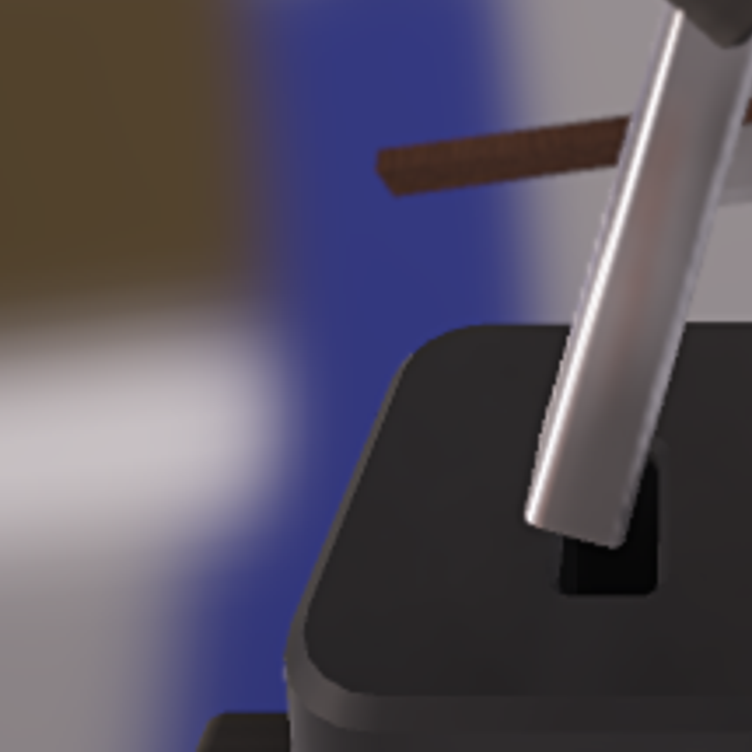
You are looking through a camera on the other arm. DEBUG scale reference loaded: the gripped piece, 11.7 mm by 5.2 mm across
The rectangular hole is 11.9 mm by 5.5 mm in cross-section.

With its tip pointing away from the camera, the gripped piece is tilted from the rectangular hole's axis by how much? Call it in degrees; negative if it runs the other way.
-12

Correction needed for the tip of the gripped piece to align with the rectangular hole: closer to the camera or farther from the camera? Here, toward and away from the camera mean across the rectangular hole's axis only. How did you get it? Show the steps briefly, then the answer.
Tip at (579, 481), rectangular hole at (612, 507)
Gap along the axis ≈ 4.4 mm
Pushed straight in, it lands at (581, 549)
Its miss has a component of 40.4 px closer to the camera
Scale that way ≈ 12.83 px/mm
Offset = 40.4 / 12.83 = 3.1 mm
Final answer: Farther

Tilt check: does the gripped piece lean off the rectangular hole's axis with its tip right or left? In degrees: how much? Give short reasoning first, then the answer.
Tip at (579, 481)
20 mm back along its center line: (679, 131)
If it were straight, that would be at (571, 140)
The difference has a component of 110.6 px right
At about 18.59 px/mm, that's 110.6 / 18.59 = 5.9 mm
Its rear end leans asin(5.9 / 20) = 17° that way, so its tip points left
Final answer: 17° left
